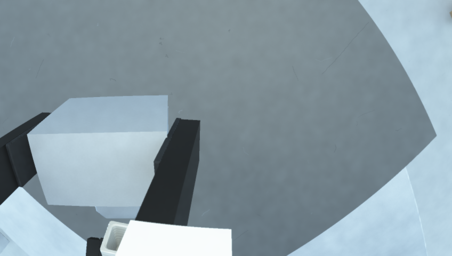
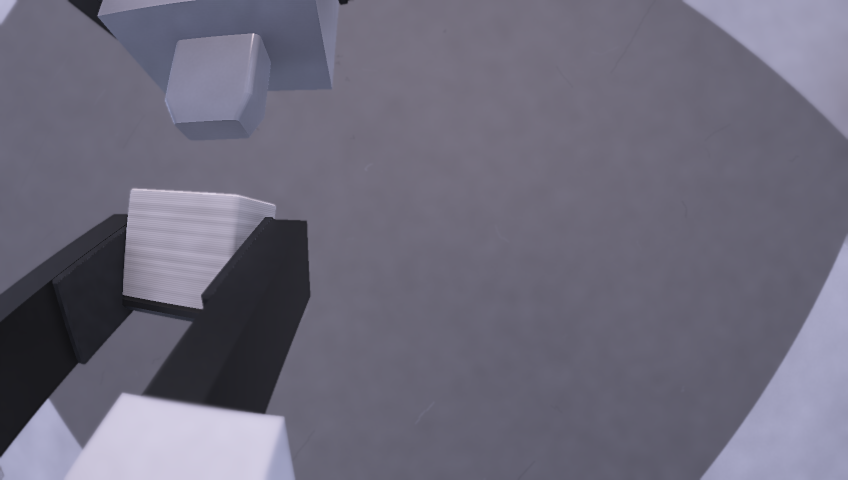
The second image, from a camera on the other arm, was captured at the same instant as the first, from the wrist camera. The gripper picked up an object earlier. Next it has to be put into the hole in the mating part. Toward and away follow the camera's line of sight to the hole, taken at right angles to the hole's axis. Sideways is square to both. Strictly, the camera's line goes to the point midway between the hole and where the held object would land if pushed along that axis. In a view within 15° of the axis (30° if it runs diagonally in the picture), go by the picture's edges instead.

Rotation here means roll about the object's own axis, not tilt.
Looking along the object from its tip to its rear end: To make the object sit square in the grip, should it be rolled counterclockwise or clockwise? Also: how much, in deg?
counterclockwise, 12°

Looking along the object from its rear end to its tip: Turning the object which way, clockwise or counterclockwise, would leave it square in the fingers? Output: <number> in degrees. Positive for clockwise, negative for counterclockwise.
12

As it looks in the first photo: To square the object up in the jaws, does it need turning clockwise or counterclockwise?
clockwise
